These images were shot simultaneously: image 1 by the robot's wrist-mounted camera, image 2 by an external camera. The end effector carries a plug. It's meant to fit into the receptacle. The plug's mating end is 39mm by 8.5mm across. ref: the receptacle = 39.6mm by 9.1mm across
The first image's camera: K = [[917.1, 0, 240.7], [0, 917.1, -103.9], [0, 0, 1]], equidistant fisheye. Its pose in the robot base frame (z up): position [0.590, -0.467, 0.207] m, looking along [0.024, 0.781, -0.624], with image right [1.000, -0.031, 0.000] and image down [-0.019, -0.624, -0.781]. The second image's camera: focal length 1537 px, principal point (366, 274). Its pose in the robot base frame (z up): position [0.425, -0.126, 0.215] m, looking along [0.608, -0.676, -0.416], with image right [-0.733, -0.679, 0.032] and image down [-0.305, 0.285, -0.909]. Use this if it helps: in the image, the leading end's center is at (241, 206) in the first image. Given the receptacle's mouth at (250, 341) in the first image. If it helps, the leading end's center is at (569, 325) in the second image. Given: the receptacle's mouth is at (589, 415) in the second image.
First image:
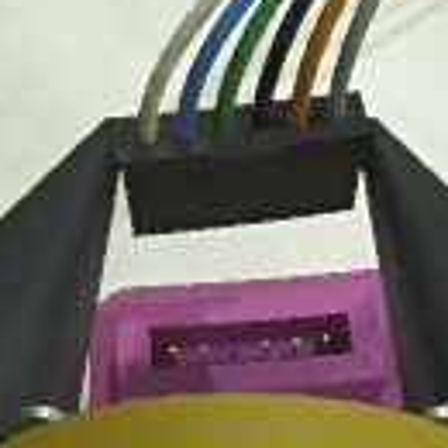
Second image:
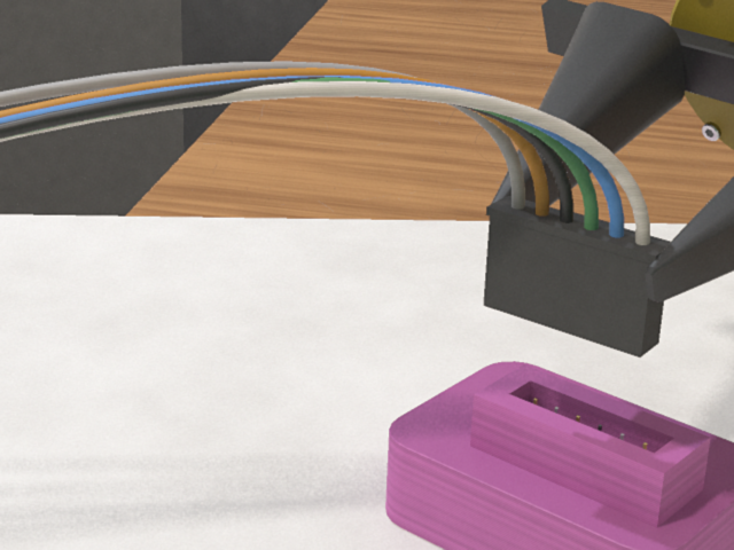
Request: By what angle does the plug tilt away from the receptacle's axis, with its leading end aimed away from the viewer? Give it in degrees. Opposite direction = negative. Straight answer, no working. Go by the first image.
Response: 0
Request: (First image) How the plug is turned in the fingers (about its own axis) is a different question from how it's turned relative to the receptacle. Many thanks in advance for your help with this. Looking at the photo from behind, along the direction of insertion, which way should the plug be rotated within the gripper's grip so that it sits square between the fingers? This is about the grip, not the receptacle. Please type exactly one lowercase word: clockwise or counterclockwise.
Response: clockwise
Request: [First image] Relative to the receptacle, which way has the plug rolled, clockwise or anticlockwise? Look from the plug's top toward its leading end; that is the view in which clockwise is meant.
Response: anticlockwise
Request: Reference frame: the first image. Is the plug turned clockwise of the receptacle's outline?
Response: No.
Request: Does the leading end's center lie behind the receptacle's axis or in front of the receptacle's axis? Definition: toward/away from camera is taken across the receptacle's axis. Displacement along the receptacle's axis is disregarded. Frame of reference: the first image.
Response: behind
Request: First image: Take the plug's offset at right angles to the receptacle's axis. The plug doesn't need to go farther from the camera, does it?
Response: No, it doesn't.
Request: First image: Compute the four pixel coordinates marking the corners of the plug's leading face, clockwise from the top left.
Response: (130, 198), (343, 173), (353, 211), (133, 238)
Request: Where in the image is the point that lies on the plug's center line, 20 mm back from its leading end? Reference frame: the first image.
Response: (241, 141)
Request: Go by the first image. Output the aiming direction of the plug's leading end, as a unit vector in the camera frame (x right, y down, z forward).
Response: [0.00, 0.78, 0.62]
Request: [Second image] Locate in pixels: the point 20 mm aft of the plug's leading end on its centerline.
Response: (577, 241)
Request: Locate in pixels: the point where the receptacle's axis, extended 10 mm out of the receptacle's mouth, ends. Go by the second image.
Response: (593, 377)
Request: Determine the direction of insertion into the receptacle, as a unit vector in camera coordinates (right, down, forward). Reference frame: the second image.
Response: [-0.03, 0.91, 0.42]
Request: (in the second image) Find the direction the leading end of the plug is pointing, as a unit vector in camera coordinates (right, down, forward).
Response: [-0.03, 0.91, 0.42]
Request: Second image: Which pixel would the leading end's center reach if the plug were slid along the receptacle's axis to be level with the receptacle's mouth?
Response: (557, 439)
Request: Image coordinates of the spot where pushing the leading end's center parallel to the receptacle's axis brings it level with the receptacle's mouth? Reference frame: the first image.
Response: (241, 279)
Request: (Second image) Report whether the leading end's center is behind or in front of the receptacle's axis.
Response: in front
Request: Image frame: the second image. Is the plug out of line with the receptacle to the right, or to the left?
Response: left
